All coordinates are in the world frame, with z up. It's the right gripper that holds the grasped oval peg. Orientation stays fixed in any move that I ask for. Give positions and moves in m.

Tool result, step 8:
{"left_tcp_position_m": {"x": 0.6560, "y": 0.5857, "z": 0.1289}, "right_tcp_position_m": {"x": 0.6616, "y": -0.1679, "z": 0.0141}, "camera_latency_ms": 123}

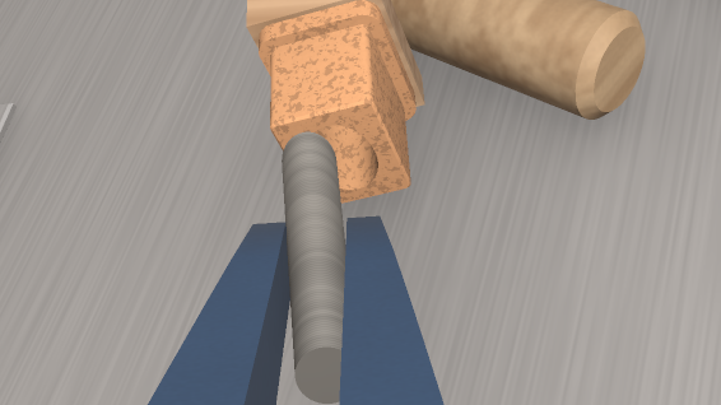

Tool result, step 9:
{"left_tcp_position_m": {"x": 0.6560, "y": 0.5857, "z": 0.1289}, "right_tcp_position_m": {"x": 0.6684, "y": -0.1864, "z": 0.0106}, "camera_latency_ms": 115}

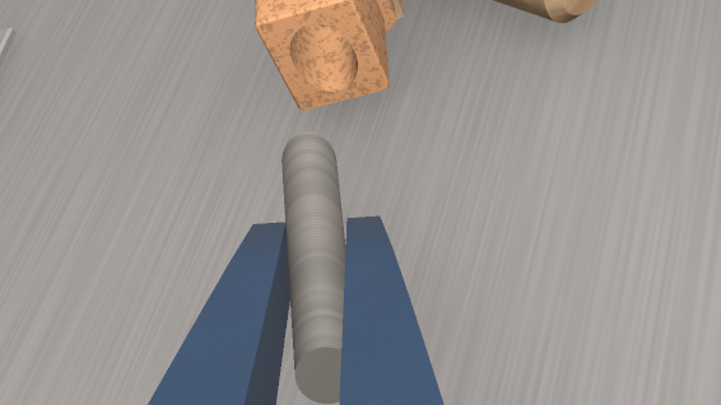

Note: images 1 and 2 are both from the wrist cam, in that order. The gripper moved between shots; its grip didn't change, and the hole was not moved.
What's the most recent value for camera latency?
115 ms
